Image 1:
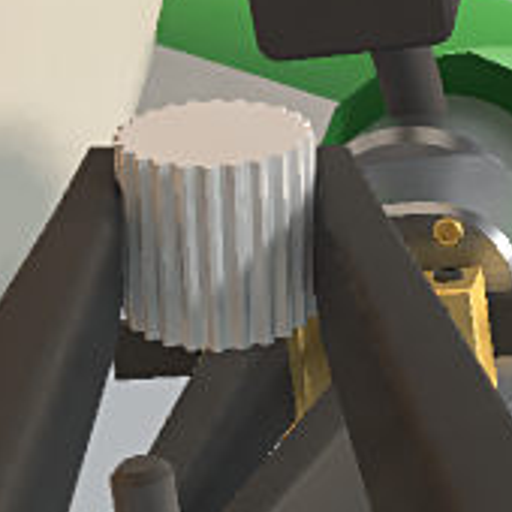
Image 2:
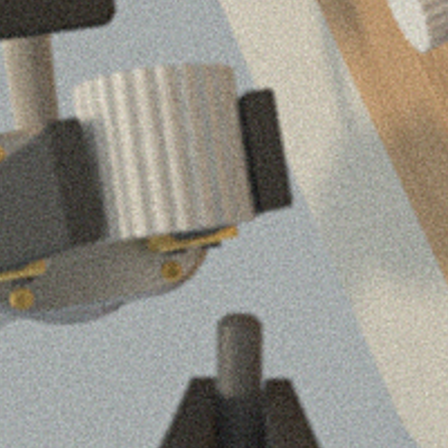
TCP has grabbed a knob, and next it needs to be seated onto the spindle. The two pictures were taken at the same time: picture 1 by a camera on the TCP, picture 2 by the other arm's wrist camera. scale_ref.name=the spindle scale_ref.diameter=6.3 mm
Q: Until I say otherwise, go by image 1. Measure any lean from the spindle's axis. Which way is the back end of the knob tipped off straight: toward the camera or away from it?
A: The back end is tipped toward the camera.
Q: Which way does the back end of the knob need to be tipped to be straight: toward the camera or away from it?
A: The back end needs to be tipped away from the camera.
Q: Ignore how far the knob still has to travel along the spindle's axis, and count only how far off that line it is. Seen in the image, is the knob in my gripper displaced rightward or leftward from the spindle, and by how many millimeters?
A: Rightward, 10.4 mm
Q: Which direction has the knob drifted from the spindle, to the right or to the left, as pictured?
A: It has drifted to the right.
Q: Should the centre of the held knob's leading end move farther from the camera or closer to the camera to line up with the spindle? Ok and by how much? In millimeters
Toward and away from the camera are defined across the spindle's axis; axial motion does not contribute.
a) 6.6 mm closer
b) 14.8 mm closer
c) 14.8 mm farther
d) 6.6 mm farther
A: a
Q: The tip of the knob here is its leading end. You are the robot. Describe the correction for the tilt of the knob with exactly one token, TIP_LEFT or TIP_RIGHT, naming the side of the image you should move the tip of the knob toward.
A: TIP_RIGHT
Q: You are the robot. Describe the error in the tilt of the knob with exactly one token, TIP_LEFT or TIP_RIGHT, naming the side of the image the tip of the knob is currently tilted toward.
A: TIP_LEFT
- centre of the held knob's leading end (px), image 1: [220, 305]
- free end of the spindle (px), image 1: [139, 463]
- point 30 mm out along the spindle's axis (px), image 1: [92, 165]
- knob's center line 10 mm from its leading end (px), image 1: [216, 213]
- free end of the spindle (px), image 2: [239, 315]
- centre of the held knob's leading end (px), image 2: [175, 231]
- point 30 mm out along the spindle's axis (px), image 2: [237, 86]
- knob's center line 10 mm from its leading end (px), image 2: [164, 150]
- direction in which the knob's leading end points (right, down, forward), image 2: [0.14, 0.99, 0.06]
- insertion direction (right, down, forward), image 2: [0.01, 0.98, 0.18]
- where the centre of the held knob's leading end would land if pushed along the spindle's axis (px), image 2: [177, 330]
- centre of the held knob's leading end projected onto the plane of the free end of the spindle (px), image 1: [237, 420]
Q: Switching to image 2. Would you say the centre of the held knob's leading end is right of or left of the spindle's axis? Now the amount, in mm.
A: 8.0 mm left
